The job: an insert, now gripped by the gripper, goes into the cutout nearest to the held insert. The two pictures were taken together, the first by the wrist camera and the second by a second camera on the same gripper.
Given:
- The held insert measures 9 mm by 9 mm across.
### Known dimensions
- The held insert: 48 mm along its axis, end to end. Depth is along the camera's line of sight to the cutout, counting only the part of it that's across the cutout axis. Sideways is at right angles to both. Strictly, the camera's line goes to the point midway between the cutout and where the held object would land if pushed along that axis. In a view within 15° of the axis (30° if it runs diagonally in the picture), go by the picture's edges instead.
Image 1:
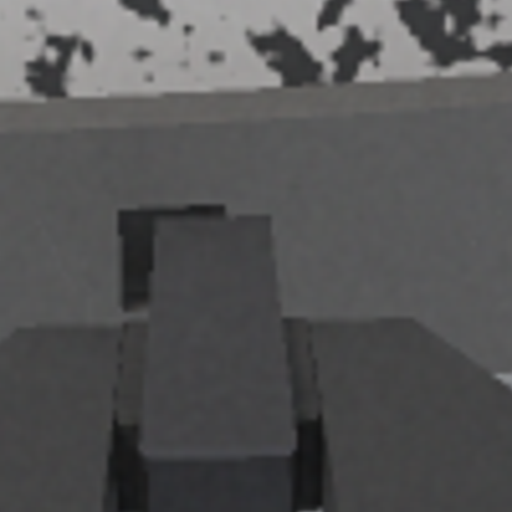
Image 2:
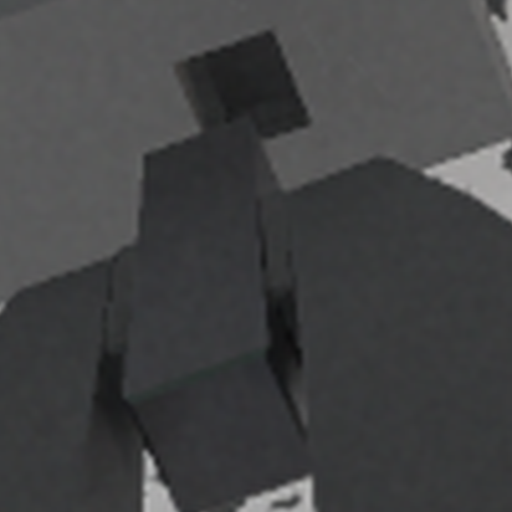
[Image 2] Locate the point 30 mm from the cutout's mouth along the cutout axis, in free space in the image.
(200, 232)
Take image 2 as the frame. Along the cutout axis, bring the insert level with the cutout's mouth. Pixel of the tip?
(234, 128)
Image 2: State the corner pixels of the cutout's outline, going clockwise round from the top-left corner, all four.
(171, 64), (272, 28), (312, 124), (212, 158)
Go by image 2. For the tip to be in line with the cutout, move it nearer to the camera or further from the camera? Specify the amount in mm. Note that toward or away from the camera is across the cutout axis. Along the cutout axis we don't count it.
3.2 mm nearer
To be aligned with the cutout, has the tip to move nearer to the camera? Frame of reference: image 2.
Yes
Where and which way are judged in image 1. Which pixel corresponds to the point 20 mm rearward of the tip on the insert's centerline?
(216, 354)
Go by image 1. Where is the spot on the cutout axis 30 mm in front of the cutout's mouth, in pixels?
(224, 374)
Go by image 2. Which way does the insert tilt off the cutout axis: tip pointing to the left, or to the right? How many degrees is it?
6 degrees left
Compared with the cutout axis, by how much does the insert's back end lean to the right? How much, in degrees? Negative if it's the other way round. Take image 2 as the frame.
6
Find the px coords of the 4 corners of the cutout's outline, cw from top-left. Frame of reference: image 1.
(118, 209), (226, 203), (228, 305), (121, 312)
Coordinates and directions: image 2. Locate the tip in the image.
(218, 181)
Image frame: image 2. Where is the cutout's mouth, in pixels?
(242, 94)
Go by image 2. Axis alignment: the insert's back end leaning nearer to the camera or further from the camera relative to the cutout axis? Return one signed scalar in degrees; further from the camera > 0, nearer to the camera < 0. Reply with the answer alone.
-5
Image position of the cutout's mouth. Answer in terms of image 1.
(173, 258)
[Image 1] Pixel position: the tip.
(214, 268)
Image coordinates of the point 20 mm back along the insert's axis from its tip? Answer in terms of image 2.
(220, 269)
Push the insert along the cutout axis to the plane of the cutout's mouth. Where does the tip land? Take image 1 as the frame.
(194, 227)
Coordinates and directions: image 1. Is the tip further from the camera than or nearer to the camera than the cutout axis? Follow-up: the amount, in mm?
1.8 mm nearer
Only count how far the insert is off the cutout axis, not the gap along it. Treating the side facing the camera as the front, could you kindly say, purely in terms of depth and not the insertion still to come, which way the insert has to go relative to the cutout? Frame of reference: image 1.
Toward the back
